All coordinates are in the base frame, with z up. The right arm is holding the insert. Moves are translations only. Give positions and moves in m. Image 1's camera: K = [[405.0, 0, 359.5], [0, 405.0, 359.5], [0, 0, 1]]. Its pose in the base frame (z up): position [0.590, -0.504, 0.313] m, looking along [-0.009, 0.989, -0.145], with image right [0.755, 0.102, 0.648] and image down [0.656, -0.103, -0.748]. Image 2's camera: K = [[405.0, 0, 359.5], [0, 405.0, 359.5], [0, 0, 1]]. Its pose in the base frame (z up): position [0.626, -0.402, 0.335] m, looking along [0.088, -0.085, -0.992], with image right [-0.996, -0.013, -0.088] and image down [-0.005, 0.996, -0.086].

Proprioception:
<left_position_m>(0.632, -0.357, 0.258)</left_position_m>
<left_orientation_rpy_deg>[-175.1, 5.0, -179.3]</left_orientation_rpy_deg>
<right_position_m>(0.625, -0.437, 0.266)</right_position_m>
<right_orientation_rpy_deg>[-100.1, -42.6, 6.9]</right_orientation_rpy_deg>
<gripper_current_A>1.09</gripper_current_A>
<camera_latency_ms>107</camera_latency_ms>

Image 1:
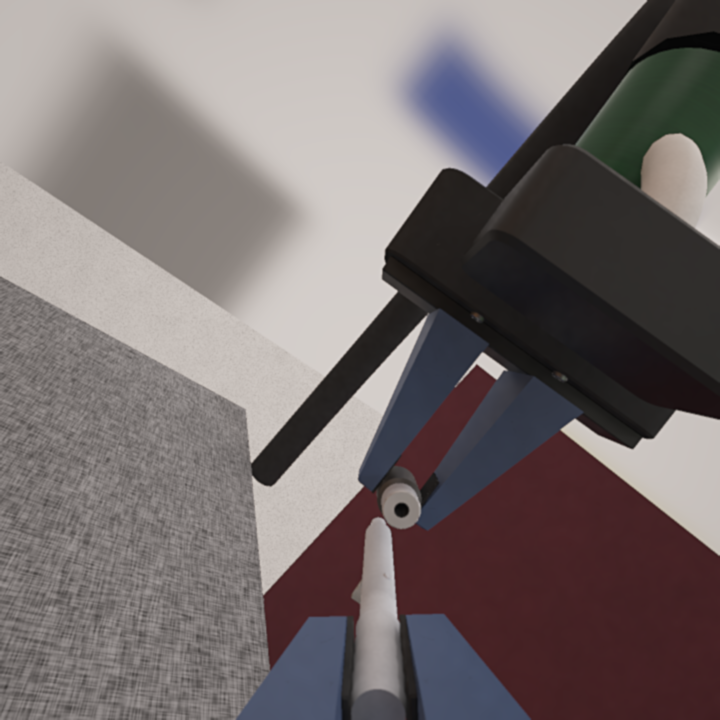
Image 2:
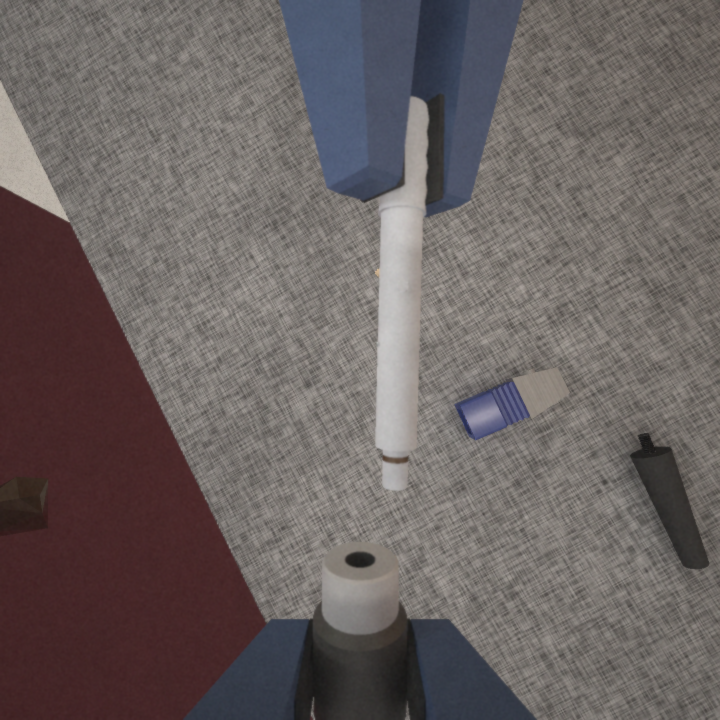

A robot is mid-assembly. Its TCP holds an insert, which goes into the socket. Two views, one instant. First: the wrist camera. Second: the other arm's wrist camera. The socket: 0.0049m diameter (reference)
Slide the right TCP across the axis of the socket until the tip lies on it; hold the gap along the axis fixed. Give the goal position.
(0.631, -0.436, 0.272)
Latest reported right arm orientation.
[-100.1, -42.6, 6.9]
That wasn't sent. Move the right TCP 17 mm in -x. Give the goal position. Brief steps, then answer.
Now at (0.625, -0.437, 0.266)
Move by (-0.017, 0.000, 0.000)
x: 0.625 - 0.017 = 0.608
y: -0.437 + 0.000 = -0.437
z: 0.266 + 0.000 = 0.266
=> (0.608, -0.437, 0.266)
